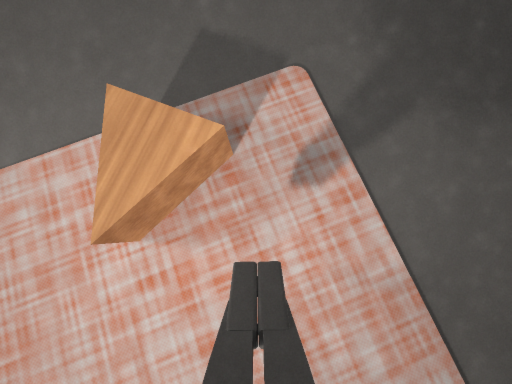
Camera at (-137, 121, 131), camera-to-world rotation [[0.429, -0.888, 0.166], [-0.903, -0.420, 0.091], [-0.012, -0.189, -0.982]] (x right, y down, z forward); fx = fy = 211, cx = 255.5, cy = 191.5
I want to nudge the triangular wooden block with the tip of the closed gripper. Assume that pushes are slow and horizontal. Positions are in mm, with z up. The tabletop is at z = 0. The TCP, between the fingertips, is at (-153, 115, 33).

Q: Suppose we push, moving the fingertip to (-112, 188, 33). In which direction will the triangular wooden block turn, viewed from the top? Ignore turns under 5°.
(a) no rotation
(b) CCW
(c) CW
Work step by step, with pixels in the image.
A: The push goes from (257, 270) to (160, 128).
In the image, it goes mostly up.
The center of mass is at (160, 160). Projected to the push's height, it's at (146, 150).
The push's line passes right of the center of mass.
Pushing up, right of the center of mass, turns it counterclockwise.
Answer: b

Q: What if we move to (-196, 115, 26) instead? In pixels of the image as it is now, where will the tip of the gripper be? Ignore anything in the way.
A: (215, 360)

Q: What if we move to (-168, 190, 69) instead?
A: (4, 225)

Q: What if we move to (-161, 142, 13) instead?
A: (204, 256)
